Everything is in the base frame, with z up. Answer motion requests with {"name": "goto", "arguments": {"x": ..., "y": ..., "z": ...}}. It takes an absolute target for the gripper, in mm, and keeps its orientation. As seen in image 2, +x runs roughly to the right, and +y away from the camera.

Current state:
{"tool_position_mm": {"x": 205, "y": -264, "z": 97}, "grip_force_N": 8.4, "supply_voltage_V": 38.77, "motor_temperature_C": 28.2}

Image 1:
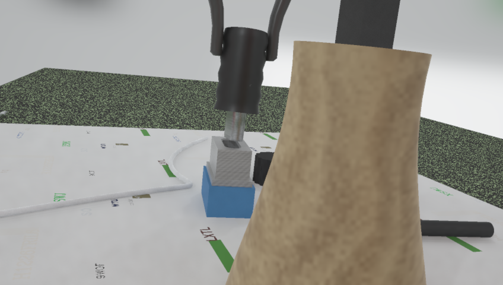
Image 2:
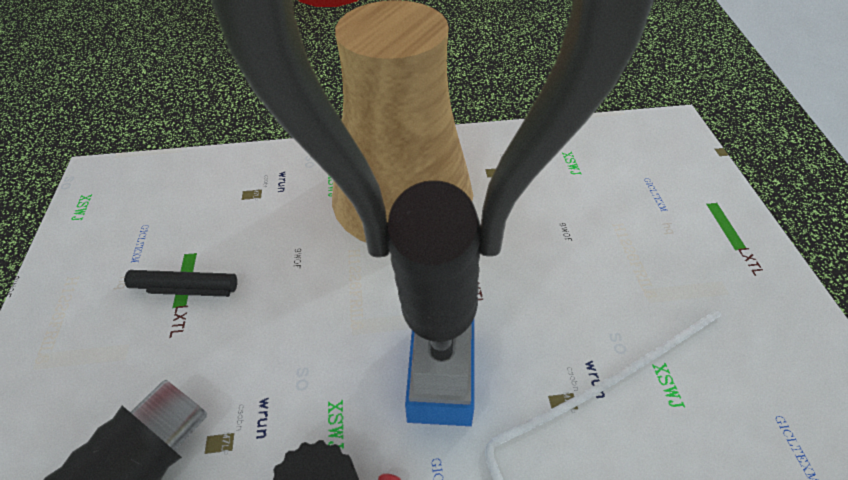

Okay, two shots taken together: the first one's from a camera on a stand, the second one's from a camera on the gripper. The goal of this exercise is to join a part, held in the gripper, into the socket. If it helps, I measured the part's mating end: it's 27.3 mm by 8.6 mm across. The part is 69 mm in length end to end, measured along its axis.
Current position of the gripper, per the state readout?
{"x": 205, "y": -264, "z": 97}

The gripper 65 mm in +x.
{"name": "goto", "arguments": {"x": 270, "y": -264, "z": 97}}

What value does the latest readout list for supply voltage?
38.77 V
